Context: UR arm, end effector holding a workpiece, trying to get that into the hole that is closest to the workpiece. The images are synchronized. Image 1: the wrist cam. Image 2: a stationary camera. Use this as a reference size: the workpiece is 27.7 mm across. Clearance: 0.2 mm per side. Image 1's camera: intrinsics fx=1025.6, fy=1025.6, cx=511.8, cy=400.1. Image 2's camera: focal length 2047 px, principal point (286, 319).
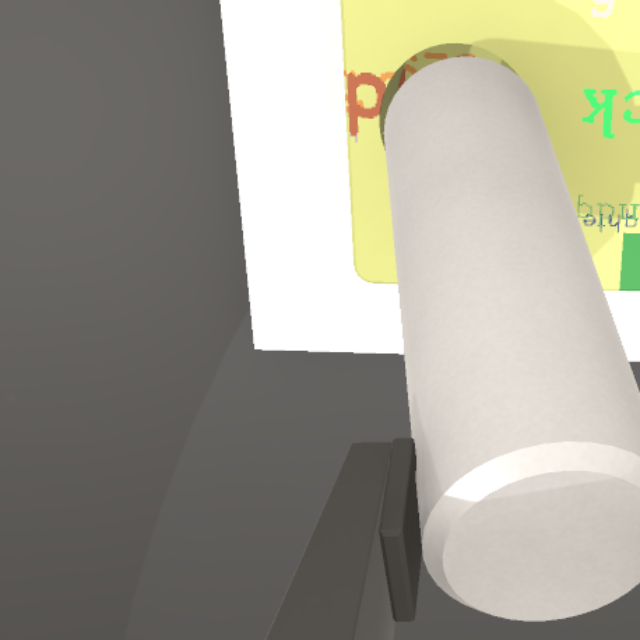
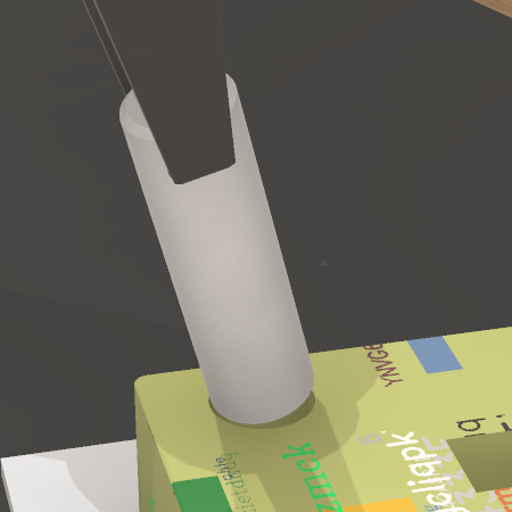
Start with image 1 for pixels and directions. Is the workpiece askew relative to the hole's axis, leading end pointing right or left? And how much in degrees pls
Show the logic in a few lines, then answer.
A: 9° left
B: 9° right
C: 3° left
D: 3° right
Leading end at (462, 128)
50 mm back along its center line: (498, 291)
If it were straight, that would be at (434, 205)
The difference has a component of 60.1 px right
At about 7.34 px/mm, that's 60.1 / 7.34 = 8.2 mm
Its rear end leans asin(8.2 / 50) = 9° that way, so its leading end points left
=> A
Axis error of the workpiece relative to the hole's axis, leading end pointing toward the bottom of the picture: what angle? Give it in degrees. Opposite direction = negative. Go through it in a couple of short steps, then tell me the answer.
Leading end at (462, 128)
50 mm back along its center line: (498, 291)
If it were straight, that would be at (434, 205)
The difference has a component of 90.3 px toward the bottom of the picture
At about 7.08 px/mm, that's 90.3 / 7.08 = 12.8 mm
Its rear end leans asin(12.8 / 50) = 15° that way, so its leading end points toward the top of the picture
=> -15
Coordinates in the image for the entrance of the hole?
(456, 124)
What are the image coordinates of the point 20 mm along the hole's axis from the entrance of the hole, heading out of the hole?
(447, 149)
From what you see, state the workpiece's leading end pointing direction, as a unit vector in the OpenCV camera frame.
[-0.14, -0.65, 0.75]
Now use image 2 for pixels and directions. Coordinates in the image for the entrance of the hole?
(261, 399)
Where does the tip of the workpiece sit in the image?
(263, 390)
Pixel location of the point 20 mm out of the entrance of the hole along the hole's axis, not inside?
(261, 333)
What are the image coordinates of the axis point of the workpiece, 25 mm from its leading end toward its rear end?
(243, 321)
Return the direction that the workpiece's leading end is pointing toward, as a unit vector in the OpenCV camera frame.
[0.20, 0.71, 0.68]
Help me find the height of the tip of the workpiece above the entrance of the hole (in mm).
3.7
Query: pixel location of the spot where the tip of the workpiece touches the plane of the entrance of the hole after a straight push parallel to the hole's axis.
(263, 402)
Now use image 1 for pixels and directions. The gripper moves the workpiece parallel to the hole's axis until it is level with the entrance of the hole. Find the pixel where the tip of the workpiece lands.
(464, 124)
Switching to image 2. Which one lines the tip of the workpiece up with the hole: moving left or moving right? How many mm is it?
0.4 mm left
